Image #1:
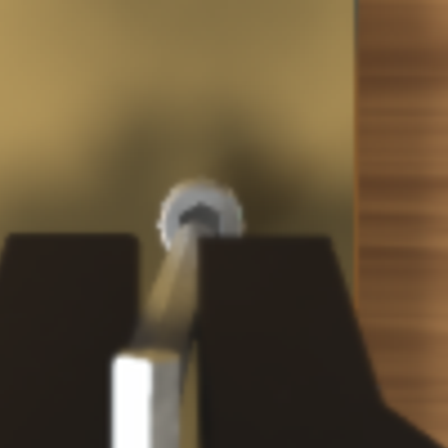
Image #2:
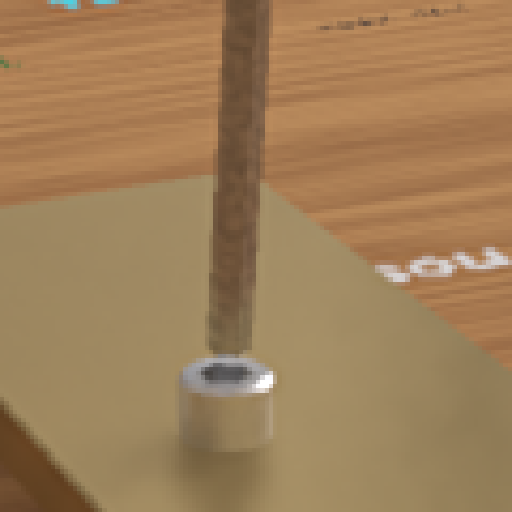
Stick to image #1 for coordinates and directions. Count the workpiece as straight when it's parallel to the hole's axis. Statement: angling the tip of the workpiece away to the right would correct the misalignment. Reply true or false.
false
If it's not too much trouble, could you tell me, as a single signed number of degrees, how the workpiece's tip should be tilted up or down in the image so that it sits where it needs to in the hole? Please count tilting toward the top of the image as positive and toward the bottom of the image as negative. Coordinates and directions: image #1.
+2°
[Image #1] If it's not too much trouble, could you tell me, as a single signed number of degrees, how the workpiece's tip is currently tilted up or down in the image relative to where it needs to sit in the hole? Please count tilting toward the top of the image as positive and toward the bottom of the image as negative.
-2°
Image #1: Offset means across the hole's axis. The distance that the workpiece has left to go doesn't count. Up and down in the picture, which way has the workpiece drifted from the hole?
Down
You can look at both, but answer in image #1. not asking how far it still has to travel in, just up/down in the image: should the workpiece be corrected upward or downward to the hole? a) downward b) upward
b
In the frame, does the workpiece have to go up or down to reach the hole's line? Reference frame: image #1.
It has to go up in the frame.
